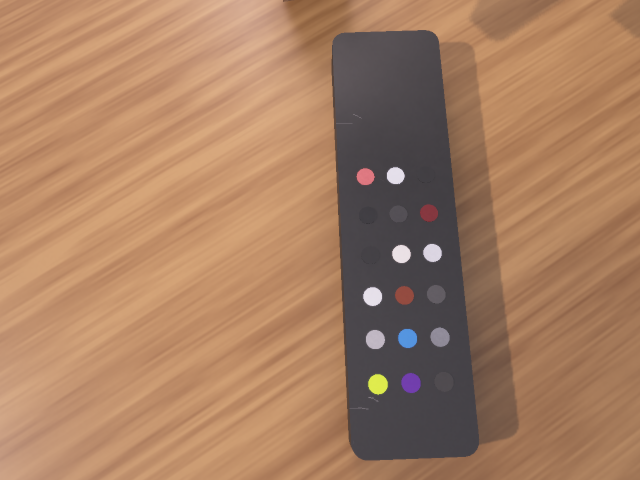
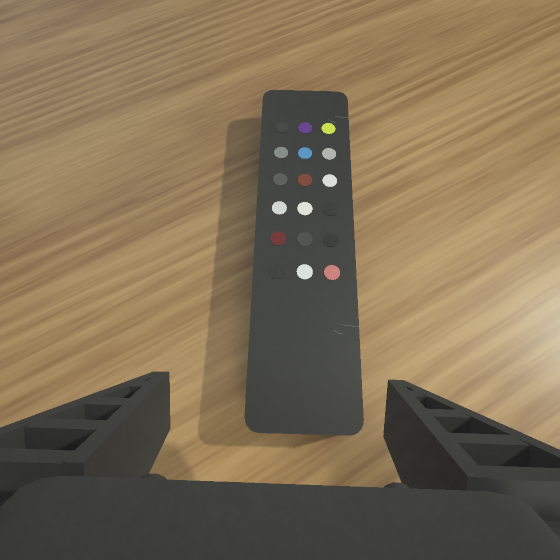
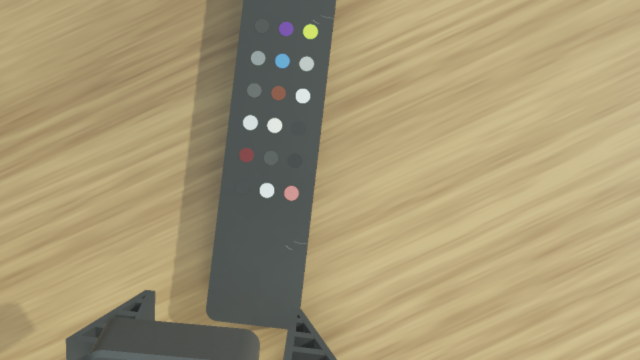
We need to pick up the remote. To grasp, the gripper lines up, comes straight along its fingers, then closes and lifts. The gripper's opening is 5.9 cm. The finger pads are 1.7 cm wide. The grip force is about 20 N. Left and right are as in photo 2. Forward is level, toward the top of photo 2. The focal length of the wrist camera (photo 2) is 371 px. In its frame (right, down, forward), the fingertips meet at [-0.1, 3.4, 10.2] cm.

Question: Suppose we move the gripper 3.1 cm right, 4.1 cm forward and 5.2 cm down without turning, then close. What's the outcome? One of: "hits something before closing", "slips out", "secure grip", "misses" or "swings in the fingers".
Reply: hits something before closing
